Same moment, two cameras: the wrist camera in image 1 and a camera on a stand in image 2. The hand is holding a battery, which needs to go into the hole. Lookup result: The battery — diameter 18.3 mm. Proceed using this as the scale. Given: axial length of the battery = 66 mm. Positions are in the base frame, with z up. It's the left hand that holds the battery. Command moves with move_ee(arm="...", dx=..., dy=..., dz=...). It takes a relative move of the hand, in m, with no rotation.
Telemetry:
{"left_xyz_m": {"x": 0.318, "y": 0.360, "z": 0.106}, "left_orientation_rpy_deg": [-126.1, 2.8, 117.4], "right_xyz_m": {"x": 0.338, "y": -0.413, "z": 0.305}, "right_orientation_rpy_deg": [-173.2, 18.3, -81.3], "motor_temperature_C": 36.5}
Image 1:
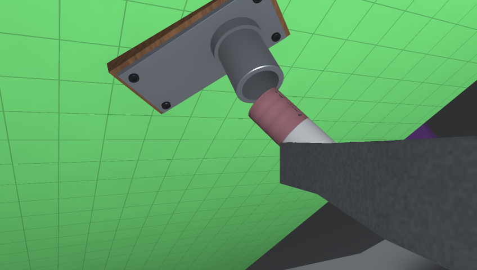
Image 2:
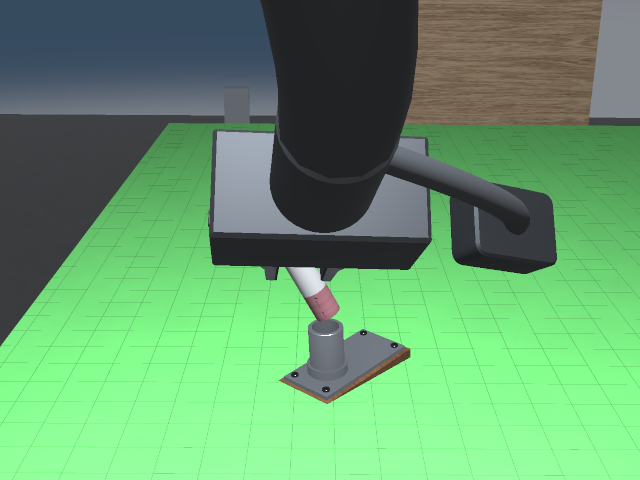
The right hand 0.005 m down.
move_ee(arm="right", dx=0.000, dy=0.000, dz=-0.005)
